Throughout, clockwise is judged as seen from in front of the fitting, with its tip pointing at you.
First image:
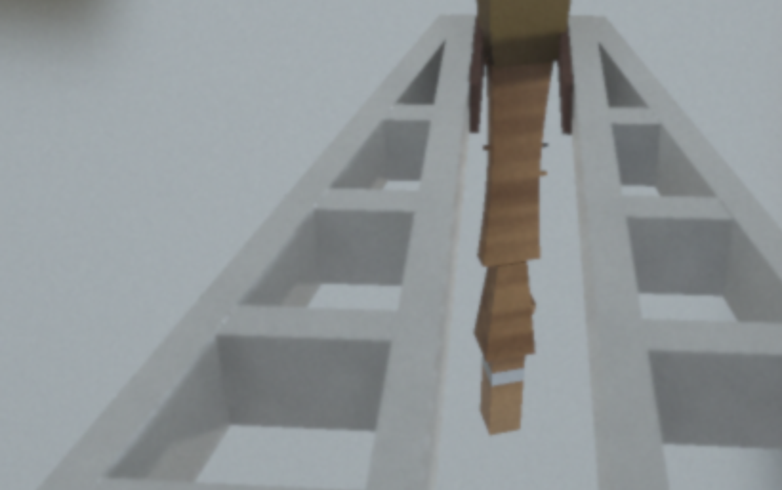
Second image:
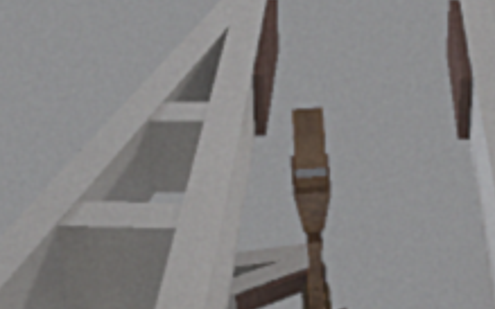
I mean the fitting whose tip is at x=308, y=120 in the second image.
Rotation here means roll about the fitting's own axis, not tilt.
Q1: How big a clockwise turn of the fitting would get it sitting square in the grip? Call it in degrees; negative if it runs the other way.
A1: -19
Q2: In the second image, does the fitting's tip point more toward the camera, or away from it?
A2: toward
